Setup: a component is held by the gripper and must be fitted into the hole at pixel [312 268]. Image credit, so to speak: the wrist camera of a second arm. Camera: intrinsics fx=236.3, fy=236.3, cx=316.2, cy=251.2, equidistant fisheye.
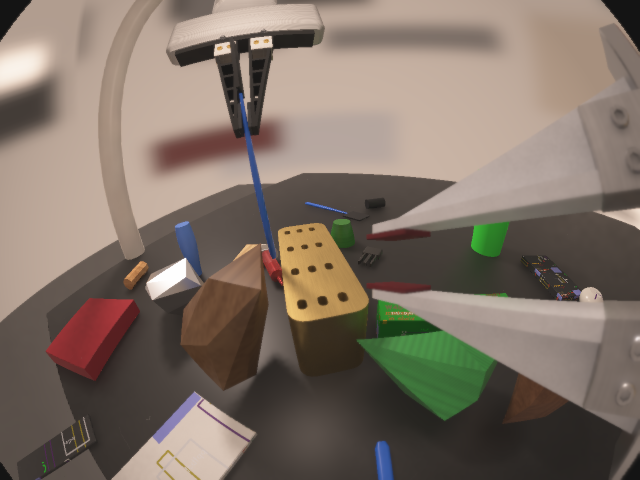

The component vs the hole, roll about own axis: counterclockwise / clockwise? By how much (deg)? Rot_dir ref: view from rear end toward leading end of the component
Unclear from this view: somewhere between 16° clockwise and 22° counterclockwise. I'd look again from closer, or from another side.
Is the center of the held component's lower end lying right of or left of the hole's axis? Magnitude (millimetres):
Left, 26.2 mm
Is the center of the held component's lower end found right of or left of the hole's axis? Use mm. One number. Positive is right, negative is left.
-26.2
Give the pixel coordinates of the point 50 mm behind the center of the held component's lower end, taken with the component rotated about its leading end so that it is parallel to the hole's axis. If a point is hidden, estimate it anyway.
(263, 192)
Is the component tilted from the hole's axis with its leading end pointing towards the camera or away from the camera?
Towards
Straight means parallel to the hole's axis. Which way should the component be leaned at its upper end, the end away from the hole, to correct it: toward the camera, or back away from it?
Toward the camera
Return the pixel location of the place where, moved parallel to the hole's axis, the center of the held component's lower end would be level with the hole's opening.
(275, 264)
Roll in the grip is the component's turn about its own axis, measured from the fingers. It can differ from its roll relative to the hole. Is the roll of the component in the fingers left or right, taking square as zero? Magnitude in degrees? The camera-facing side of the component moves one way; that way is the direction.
Unclear from this view: probably between 30° left and 9° right. A closer look or another angle would help.
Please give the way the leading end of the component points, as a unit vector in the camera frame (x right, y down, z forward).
[0.15, 0.90, 0.40]
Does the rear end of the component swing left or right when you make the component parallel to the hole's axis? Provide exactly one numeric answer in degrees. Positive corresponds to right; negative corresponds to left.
4
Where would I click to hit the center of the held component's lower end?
(274, 257)
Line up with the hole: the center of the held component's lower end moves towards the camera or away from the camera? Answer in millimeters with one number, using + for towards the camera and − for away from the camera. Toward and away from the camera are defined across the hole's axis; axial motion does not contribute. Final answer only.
14.4
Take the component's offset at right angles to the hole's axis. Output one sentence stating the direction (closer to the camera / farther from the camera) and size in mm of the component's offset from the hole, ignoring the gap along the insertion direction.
The component is 14.4 mm farther from the camera.
